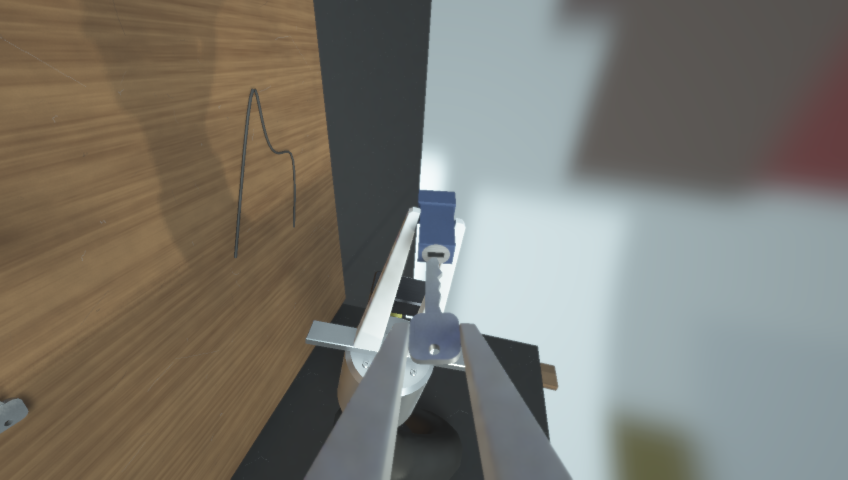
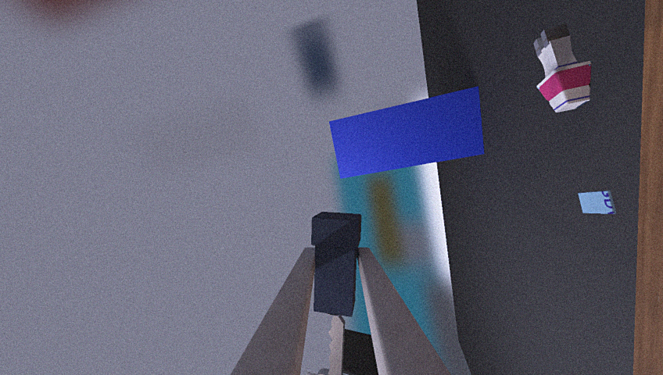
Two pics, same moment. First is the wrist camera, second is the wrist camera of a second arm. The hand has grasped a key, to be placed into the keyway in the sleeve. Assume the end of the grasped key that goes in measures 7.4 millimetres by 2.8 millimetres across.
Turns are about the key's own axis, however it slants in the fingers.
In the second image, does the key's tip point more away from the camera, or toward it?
toward

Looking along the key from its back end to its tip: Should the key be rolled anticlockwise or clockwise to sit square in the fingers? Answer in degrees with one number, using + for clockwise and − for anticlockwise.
+3
